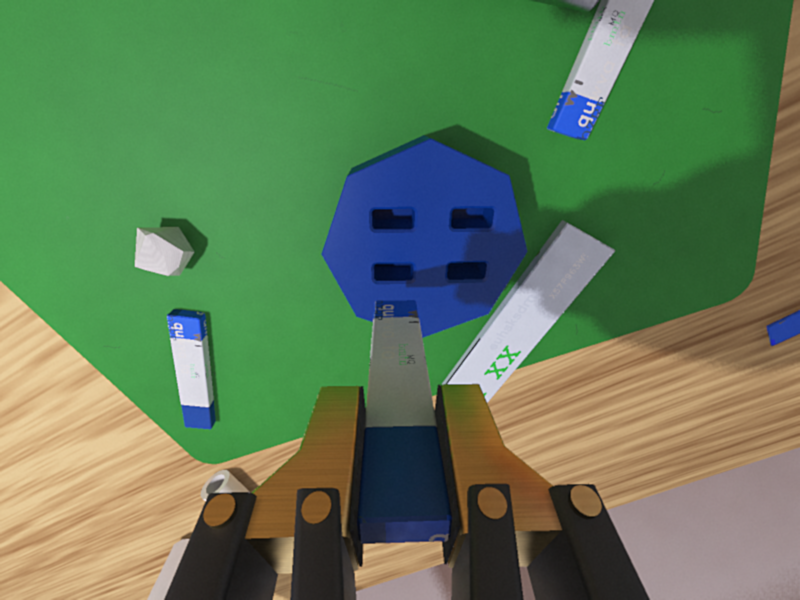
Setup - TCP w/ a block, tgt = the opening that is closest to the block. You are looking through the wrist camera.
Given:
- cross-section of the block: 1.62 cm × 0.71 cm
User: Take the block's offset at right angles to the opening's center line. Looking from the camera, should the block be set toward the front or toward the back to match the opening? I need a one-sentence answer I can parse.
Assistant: It should be set toward the front.
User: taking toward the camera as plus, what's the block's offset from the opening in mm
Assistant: -5.1 mm
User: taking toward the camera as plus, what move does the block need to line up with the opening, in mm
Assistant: +5.1 mm
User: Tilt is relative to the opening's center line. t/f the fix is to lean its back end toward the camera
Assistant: false
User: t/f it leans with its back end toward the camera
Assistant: true
